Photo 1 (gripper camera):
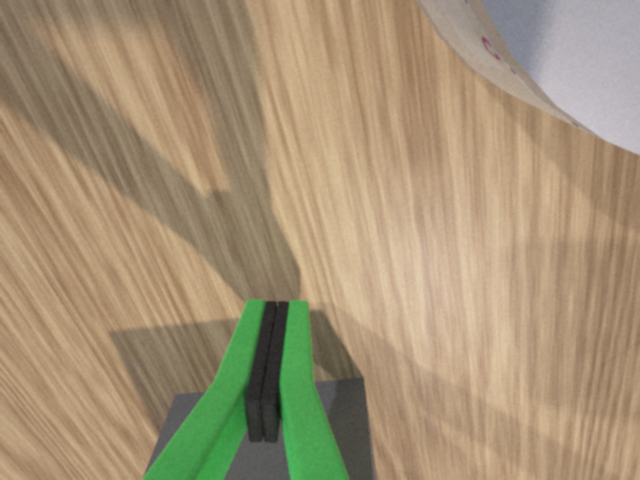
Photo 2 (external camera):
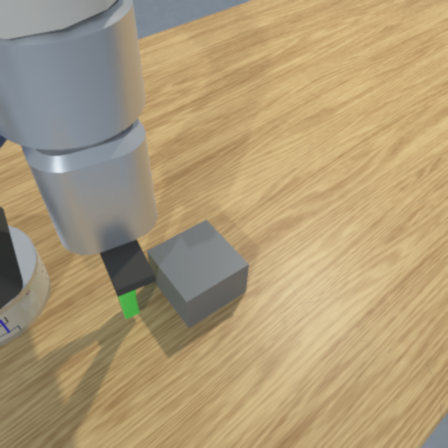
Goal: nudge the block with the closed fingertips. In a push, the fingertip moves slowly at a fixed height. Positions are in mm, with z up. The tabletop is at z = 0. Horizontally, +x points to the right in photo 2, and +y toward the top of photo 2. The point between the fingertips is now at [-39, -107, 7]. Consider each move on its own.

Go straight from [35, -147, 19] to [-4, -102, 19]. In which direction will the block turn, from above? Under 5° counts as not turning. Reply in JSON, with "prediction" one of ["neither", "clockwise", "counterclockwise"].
{"prediction": "clockwise"}

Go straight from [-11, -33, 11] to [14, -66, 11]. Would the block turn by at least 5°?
Yes.

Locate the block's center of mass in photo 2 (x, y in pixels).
[197, 271]

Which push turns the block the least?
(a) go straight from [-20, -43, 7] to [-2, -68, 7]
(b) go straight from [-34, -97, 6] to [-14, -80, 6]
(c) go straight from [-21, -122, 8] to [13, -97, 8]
(a)

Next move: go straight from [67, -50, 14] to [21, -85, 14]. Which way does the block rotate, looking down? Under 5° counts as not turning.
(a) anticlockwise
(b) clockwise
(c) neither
b

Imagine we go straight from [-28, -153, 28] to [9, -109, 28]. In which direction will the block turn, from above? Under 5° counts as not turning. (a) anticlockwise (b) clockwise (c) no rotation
a

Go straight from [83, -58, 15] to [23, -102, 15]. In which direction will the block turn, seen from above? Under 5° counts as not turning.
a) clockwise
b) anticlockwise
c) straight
a

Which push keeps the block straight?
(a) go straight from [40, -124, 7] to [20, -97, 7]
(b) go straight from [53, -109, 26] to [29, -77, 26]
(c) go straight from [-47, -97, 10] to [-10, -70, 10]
(a)

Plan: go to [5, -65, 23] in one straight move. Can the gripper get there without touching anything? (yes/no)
no
